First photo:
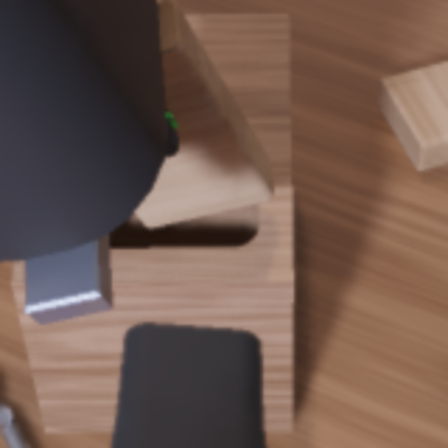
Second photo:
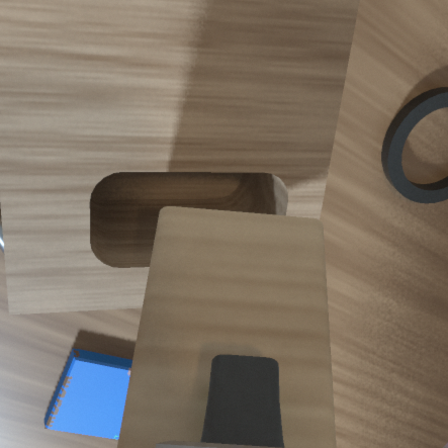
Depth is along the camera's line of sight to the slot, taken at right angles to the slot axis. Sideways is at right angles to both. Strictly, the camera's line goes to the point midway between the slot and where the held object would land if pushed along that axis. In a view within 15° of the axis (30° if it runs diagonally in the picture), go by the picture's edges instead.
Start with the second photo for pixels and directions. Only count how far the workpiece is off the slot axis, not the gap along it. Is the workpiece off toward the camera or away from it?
away

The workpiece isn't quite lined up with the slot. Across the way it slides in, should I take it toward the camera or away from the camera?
toward

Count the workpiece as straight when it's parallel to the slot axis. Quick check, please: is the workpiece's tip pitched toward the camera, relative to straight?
Yes

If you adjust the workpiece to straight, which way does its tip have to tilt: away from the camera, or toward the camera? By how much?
Away from the camera, 5.9 degrees

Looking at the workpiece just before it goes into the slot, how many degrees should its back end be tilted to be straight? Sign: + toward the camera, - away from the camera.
+5.9°

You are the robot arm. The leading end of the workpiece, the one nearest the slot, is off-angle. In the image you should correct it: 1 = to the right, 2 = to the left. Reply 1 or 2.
2

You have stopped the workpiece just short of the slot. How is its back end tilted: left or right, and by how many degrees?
Left, 20.9°

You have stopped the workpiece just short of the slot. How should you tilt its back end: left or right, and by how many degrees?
Right, 20.9°

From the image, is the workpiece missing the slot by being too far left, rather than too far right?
No

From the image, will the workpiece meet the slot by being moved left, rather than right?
Yes

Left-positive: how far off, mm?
-7 mm

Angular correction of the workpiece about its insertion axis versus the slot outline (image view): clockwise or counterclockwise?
clockwise

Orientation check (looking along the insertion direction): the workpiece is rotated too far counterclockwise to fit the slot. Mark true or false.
True
